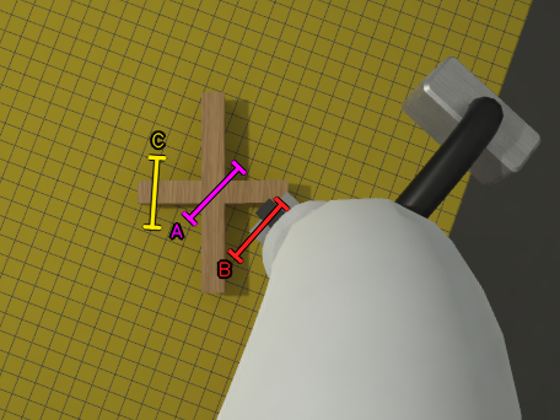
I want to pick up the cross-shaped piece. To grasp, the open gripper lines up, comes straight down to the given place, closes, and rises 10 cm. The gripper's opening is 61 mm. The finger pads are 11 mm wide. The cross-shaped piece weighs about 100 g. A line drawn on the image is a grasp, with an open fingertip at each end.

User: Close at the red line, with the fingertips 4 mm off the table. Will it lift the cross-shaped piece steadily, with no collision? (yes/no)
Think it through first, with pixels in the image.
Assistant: Open fingertips: (235, 256) and (281, 204)
Way in: a finger hits the cross-shaped piece at (279, 197).
Answer: no
